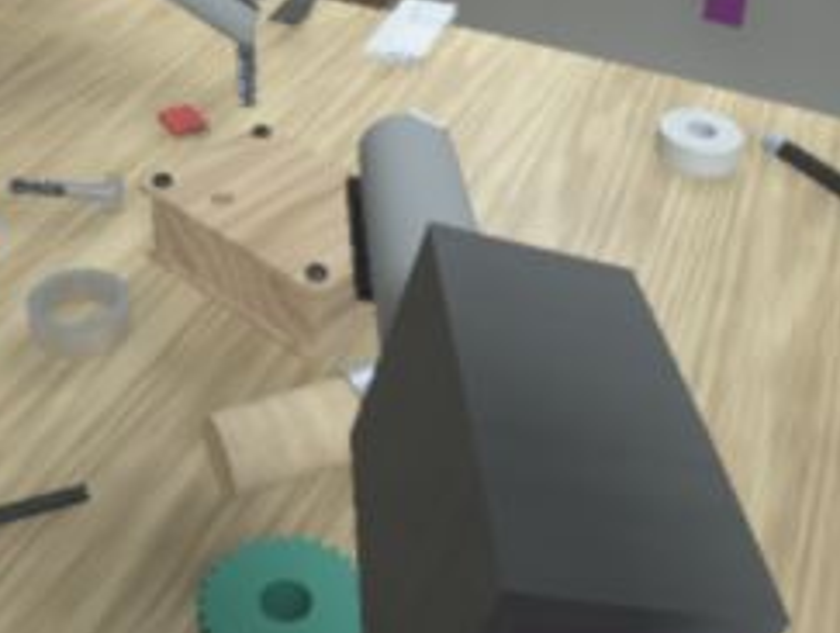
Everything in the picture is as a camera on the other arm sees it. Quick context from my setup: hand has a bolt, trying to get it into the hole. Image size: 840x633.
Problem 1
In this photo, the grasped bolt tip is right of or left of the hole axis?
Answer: right
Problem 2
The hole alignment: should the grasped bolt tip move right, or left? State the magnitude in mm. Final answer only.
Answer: 8.4 mm left
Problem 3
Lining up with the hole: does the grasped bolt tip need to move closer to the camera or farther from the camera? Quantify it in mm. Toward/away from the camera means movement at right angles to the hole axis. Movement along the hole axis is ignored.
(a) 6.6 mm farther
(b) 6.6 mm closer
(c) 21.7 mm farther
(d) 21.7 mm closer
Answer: b
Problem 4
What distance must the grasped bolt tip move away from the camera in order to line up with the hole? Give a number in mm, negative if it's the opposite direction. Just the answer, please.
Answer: -6.6
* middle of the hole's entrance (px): [222, 198]
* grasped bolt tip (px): [247, 103]
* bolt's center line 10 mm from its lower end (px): [247, 73]
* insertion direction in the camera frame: [0.00, 0.85, 0.53]
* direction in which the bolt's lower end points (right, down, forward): [0.00, 0.85, 0.53]
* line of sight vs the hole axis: 57°
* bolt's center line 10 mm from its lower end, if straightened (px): [247, 73]
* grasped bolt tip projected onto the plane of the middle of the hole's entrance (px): [249, 186]
